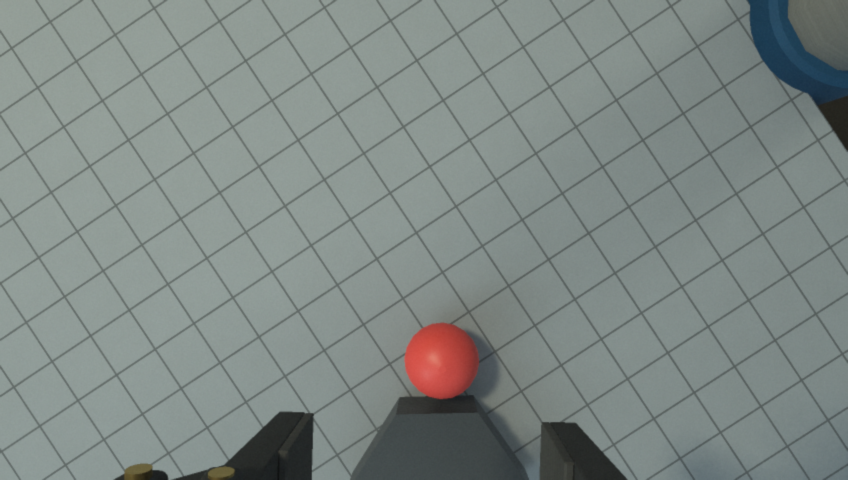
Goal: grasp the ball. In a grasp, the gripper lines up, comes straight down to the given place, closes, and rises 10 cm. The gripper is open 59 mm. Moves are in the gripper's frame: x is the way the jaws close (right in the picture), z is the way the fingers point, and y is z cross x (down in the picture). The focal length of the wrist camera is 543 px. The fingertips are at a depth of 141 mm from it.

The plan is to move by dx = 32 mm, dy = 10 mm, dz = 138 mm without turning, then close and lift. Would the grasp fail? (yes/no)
yes
